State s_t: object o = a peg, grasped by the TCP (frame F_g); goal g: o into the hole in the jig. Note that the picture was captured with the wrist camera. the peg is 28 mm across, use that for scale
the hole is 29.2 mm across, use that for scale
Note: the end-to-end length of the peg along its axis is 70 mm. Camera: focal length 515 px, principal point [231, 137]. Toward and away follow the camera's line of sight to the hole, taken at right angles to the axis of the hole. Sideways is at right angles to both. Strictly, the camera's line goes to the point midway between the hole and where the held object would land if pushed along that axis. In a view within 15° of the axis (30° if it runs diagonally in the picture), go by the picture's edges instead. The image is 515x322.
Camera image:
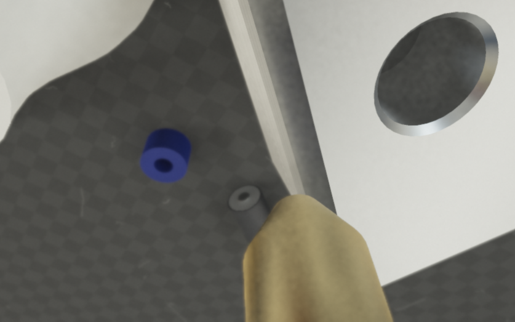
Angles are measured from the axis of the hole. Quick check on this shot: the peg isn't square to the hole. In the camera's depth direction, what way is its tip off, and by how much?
Away from the camera, 10°
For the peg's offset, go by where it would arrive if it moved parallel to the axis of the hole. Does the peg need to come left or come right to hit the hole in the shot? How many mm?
Right, 46.9 mm
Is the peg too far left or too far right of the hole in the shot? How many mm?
Left, 46.9 mm
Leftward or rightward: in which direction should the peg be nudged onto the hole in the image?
Rightward
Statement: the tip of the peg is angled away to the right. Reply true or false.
true
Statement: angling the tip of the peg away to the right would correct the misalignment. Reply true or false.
false
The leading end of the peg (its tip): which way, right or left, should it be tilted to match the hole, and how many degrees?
Left, 10°
